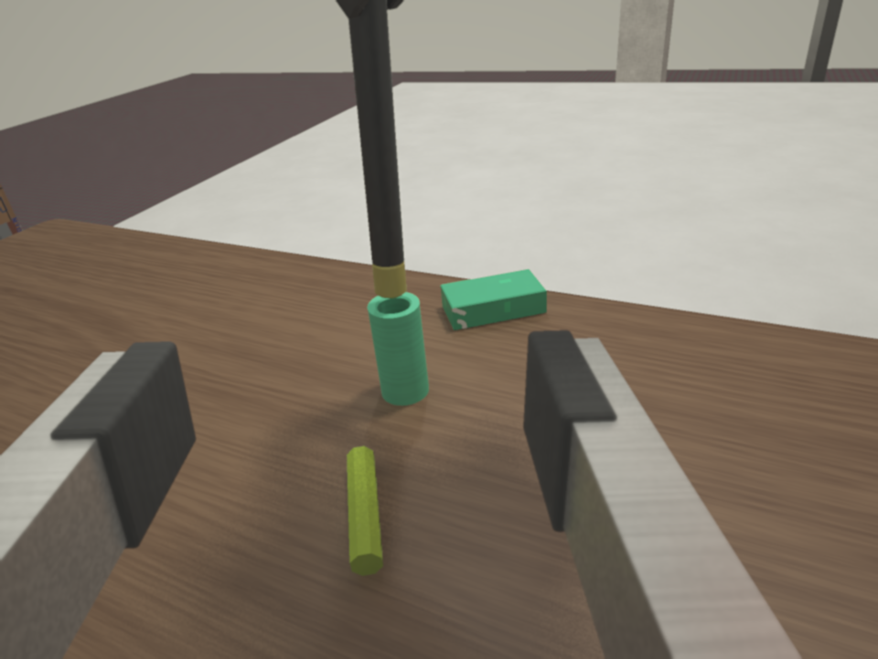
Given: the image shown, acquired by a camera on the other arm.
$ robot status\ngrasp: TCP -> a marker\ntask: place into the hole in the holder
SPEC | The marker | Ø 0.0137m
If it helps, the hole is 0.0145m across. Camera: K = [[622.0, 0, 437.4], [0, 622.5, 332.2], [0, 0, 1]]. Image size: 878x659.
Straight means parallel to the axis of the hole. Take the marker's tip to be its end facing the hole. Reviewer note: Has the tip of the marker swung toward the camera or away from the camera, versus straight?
The tip has swung 3° toward the camera.
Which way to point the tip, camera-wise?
Away from the camera.
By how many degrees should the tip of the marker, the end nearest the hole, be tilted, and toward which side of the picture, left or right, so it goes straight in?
3° to the right
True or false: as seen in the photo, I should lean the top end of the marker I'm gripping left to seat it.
True
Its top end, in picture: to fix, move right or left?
left
